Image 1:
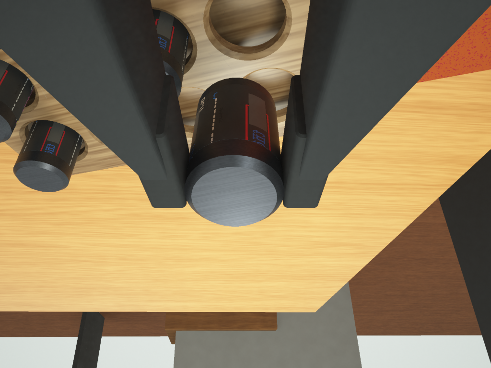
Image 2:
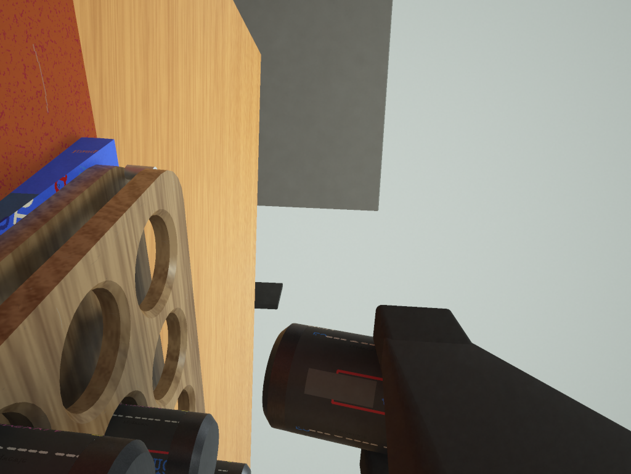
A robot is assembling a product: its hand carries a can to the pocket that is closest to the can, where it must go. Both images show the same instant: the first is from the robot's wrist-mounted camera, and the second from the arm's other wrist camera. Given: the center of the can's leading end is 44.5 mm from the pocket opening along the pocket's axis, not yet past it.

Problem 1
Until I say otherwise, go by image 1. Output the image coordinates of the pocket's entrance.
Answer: (247, 23)
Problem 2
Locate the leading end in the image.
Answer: (236, 110)
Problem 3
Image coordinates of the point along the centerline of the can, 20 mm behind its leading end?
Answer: (235, 147)
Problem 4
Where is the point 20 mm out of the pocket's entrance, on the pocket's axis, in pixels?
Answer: (247, 54)
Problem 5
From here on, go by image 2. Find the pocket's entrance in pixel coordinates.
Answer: (100, 350)
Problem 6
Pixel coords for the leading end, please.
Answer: (277, 372)
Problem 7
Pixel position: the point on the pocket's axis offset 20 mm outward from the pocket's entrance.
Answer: (178, 358)
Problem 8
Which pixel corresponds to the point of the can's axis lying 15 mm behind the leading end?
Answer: (335, 384)
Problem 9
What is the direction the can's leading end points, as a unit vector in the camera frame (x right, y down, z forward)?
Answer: [-0.96, -0.13, 0.24]
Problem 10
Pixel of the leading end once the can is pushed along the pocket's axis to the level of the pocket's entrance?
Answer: (108, 355)
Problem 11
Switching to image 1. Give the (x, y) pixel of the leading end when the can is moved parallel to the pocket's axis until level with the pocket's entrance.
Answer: (238, 32)
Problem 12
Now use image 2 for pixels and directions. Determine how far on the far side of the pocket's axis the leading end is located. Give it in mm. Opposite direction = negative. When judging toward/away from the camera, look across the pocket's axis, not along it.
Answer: 5.4
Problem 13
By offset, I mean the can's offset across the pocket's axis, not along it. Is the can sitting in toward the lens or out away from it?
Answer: out
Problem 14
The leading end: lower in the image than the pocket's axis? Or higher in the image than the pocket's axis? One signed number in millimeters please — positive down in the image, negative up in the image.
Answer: 1.1
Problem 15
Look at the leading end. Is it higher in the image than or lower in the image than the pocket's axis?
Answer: Lower
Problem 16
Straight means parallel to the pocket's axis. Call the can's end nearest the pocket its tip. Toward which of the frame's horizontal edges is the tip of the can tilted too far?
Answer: Toward the top edge
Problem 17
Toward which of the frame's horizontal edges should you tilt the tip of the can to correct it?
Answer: Toward the bottom edge
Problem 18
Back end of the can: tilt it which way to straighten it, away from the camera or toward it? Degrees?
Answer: Away from the camera, 9°
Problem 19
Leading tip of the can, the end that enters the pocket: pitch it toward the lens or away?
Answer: Toward the lens
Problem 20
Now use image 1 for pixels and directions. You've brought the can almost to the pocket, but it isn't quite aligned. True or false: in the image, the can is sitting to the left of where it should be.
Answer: True
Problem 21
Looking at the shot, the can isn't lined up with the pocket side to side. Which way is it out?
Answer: Left
